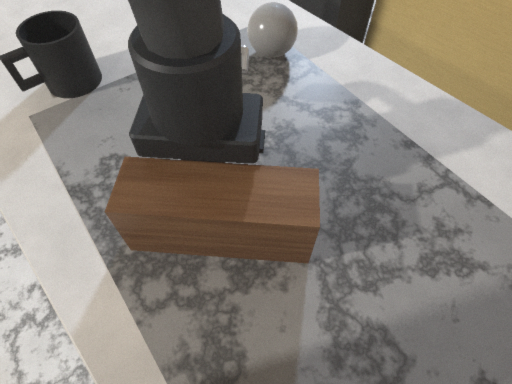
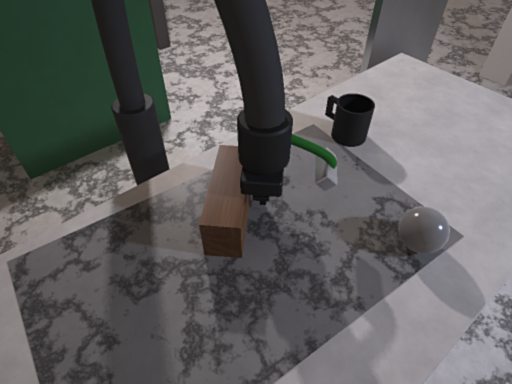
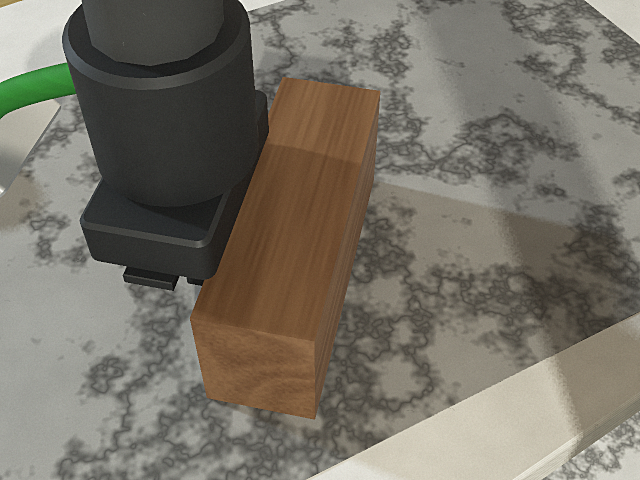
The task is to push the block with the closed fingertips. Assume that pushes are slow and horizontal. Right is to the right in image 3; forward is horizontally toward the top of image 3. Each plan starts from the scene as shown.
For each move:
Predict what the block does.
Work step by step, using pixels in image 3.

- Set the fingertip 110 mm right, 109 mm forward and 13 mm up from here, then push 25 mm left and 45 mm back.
Center of mass: (297, 237)
Path: (392, 121) to (353, 174)
The line of the push goes through the center of mass.
That leaves almost no lever to turn it.
Answer: It slides along with almost no turn.

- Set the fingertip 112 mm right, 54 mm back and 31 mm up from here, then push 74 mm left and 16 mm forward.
Center of mass: (297, 237)
Path: (418, 324) to (265, 297)
Looking along the push, its line passes 48 mm left of the center of mass.
Pushing on the left turns it clockwise.
Answer: It slides, and turns clockwise by about 20° (seen from above).

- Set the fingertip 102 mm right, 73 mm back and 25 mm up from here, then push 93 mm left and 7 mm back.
Center of mass: (297, 237)
Path: (398, 365) to (199, 378)
Looking along the push, its line passes 84 mm left of the center of mass.
Pushing on the left turns it clockwise.
Answer: It slides, and turns clockwise by about 30° (seen from above).
